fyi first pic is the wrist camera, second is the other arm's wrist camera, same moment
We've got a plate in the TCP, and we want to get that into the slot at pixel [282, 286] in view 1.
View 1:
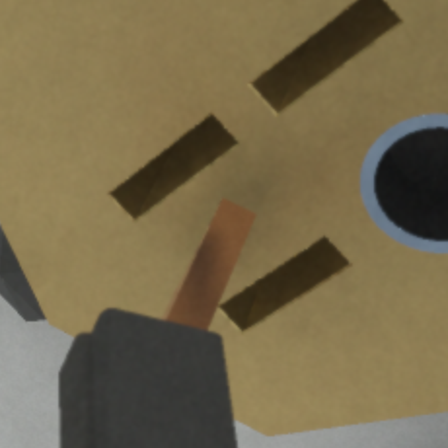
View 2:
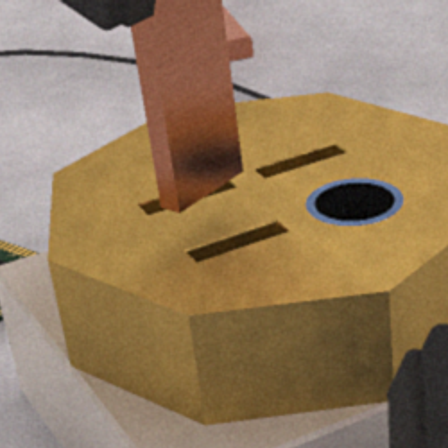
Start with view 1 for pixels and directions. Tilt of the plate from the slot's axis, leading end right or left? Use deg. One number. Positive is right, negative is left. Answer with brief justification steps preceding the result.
Leading end at (211, 260)
10 mm back along its center line: (194, 298)
If it were straight, that would be at (194, 298)
The difference has a component of 0.4 px left
At about 7.24 px/mm, that's 0.4 / 7.24 = 0.1 mm
Its back end leans asin(0.1 / 10) = 1° that way, so its leading end points right
Answer: +1

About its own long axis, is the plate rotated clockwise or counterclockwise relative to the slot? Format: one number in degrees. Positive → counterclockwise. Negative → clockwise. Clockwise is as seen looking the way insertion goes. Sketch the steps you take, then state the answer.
Across its leading end, its midline runs from (194, 252) to (227, 268)
Matched to the slot, that would run from (199, 247) to (223, 272)
So it's rolled about 24° counterclockwise
Answer: +24

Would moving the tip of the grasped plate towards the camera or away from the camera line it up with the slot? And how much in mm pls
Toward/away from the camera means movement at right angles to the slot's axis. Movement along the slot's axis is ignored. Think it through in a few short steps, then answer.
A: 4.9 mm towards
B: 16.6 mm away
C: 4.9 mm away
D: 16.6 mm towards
View 1: leading end at (211, 260), slot at (282, 286)
View 2: leading end at (203, 189), slot at (237, 240)
Let g be the gap along the axis, d the offset away from view 1's camera, and s the offset to the right in view 1
s ≈ -11.0 mm
In view 1 it looks -0.3 mm out along the axis: 0.57 g + 0.82 d + 0.04 s = -0.3
In view 2 it looks 11.5 mm out along the axis: 0.87 g - 0.39 d - 0.3 s = 11.5
Solving: g = 7.2 mm, d = -4.9 mm
Answer: C

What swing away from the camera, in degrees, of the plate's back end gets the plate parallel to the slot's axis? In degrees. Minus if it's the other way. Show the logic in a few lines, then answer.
Leading end at (211, 260)
10 mm back along its center line: (194, 298)
If it were straight, that would be at (194, 298)
The difference has a component of 0.5 px away from the camera
At about 5.84 px/mm, that's 0.5 / 5.84 = 0.1 mm
Its back end leans asin(0.1 / 10) = 1° that way, so its leading end points towards the camera
Answer: -1

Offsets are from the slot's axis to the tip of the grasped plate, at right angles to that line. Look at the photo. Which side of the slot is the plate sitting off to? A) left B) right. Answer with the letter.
A

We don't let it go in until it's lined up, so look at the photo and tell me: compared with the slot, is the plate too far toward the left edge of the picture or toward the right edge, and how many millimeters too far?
Toward the left edge, 11.0 mm
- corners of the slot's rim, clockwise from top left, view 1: (217, 307), (324, 237), (350, 264), (242, 333)
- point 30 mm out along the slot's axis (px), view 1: (238, 408)
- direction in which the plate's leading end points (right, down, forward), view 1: [0.31, -0.59, 0.74]
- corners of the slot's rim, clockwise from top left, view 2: (185, 250), (275, 220), (288, 231), (197, 261)
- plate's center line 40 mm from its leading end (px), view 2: (176, 7)
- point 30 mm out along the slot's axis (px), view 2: (221, 108)
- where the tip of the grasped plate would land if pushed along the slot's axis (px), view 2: (207, 219)
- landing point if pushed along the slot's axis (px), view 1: (222, 234)

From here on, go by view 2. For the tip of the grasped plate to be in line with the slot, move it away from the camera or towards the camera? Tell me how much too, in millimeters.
towards, 10.6 mm

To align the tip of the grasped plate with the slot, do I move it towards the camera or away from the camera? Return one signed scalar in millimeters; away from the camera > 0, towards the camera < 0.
-10.6
